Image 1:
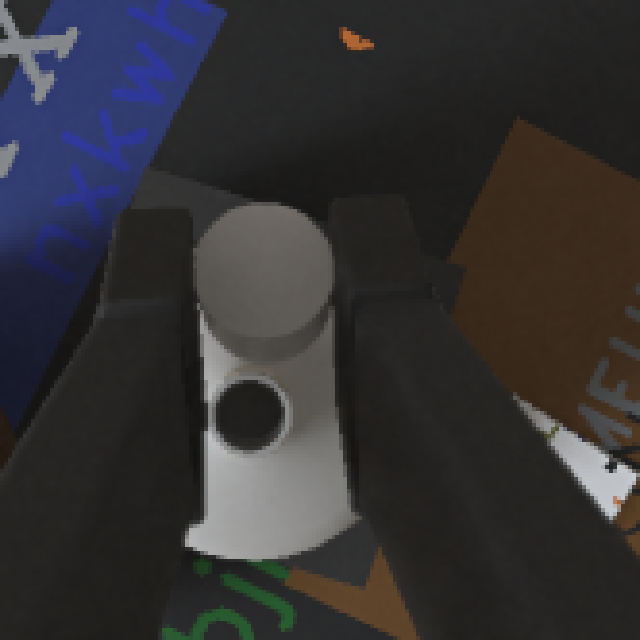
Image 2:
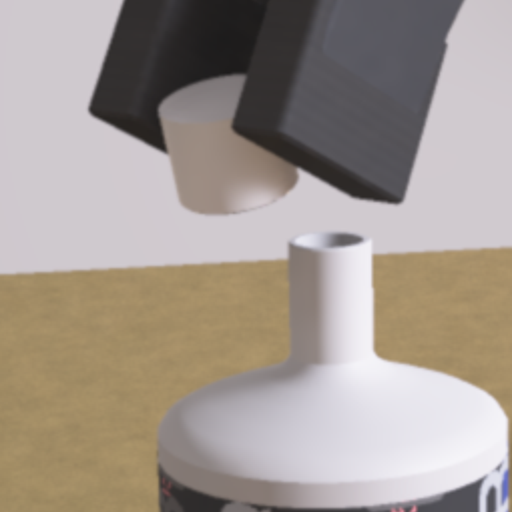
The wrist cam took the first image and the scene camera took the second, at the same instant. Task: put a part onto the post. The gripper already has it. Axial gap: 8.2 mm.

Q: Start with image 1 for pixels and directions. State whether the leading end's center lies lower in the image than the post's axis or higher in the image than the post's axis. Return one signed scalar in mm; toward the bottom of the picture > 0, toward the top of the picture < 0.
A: -13.3
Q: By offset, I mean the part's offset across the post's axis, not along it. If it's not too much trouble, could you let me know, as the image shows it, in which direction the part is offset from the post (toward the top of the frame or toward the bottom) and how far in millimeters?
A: Toward the top of the frame, 13.3 mm
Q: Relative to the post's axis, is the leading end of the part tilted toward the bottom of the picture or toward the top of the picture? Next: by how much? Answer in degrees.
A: 15° down
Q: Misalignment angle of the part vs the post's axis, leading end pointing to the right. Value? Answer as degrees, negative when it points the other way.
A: 1
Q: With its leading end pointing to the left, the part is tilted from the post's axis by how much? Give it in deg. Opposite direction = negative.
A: -1
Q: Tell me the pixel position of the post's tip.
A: (249, 415)
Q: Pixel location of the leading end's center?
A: (266, 299)
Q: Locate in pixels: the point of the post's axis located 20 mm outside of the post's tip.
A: (247, 432)
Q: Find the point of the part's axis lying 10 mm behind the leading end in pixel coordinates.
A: (263, 274)
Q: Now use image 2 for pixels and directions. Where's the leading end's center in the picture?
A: (239, 189)
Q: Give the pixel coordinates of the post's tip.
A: (329, 240)
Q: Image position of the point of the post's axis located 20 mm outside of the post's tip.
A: (326, 77)
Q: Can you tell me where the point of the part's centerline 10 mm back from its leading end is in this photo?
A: (222, 110)
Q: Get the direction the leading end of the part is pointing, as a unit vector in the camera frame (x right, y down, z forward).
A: [0.15, 0.92, 0.36]
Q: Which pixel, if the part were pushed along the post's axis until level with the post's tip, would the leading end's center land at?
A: (241, 258)
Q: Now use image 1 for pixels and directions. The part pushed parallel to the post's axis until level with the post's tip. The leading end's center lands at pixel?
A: (266, 300)
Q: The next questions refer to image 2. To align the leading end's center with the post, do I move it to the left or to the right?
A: Right
